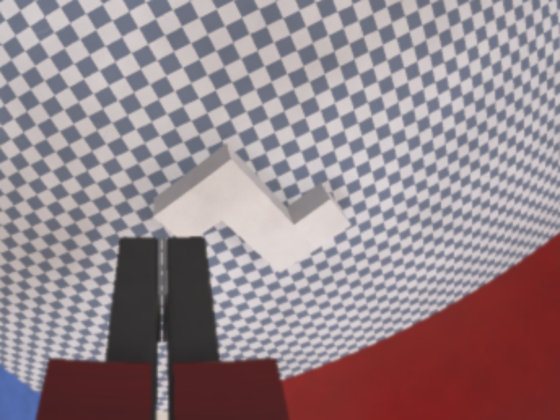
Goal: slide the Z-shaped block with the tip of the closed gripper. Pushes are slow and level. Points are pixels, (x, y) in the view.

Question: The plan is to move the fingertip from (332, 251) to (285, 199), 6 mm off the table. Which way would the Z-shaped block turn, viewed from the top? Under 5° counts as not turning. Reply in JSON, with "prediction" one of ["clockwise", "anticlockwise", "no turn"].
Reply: {"prediction": "anticlockwise"}
